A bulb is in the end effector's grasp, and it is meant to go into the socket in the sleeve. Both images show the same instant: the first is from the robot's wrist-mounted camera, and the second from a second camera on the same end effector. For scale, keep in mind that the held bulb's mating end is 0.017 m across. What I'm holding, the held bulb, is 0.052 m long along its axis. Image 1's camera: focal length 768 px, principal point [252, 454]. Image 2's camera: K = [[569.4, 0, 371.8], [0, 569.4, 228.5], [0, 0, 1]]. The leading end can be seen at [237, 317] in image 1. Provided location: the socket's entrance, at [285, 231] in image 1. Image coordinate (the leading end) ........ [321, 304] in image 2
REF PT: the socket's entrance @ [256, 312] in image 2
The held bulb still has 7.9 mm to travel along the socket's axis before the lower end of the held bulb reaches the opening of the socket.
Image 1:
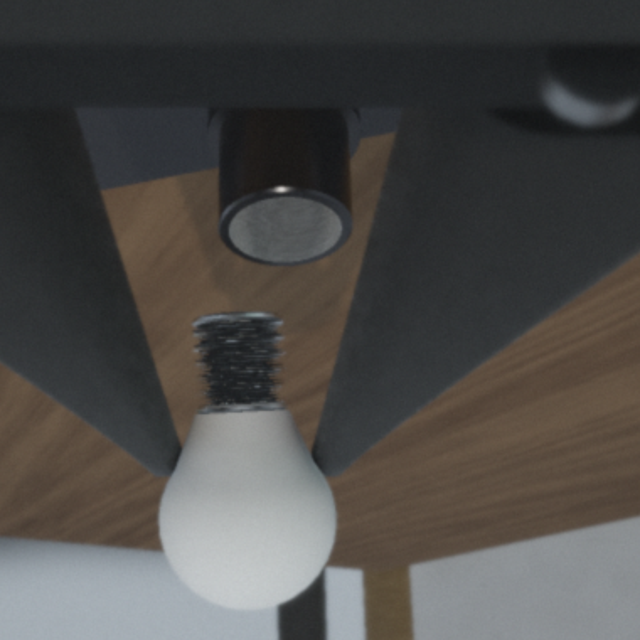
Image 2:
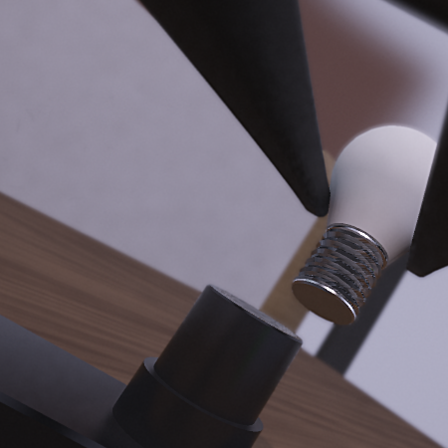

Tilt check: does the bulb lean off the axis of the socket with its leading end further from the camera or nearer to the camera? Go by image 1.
Nearer
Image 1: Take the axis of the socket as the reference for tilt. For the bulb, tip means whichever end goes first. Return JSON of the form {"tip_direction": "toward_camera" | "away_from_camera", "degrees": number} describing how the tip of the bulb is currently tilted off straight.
{"tip_direction": "toward_camera", "degrees": 21}
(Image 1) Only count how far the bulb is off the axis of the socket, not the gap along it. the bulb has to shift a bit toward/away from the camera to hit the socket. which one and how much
toward, 14.5 mm
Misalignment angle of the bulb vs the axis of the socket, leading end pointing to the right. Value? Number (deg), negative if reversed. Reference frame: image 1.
-3
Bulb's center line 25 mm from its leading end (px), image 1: [244, 456]
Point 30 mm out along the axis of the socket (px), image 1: [287, 402]
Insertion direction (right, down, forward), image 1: [0.00, -0.95, 0.30]
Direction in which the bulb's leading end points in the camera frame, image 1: [-0.05, -1.00, -0.06]
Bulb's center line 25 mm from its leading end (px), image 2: [371, 222]
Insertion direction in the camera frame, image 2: [-0.52, 0.84, -0.16]
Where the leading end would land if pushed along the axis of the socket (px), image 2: [302, 335]
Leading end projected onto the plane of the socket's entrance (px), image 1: [237, 278]
